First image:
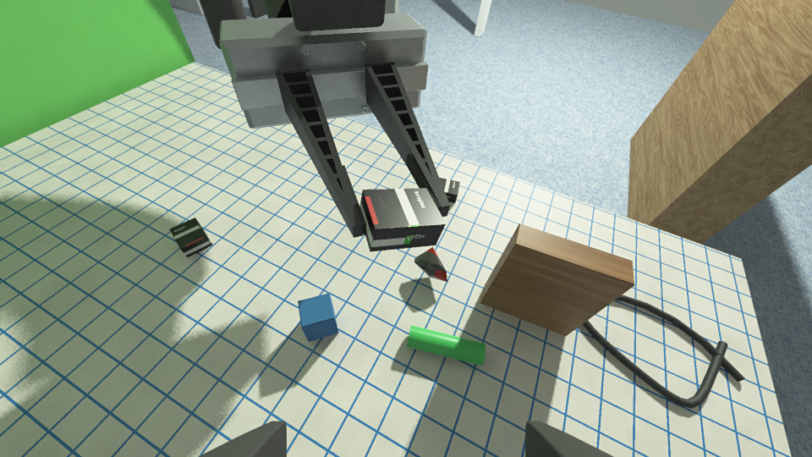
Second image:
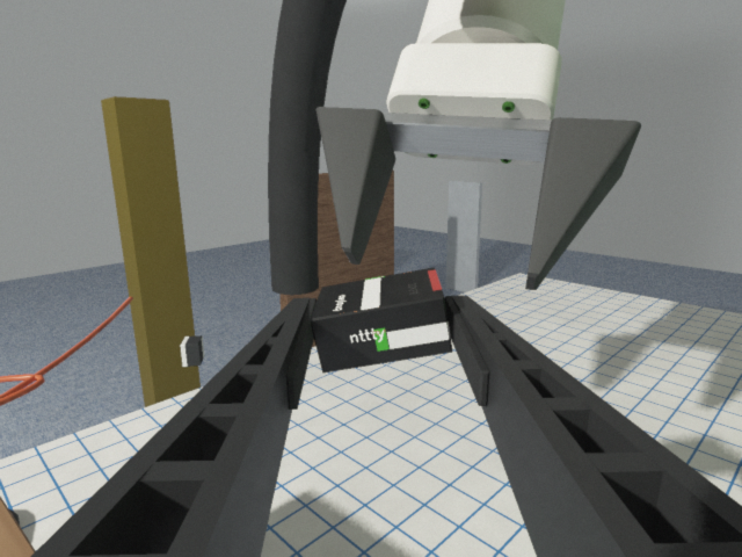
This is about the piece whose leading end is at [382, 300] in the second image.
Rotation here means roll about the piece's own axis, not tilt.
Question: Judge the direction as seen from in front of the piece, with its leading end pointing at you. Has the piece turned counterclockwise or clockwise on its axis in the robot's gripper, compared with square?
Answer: Clockwise

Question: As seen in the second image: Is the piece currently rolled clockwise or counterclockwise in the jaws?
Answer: Counterclockwise

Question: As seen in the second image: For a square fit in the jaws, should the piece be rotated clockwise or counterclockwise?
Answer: Clockwise
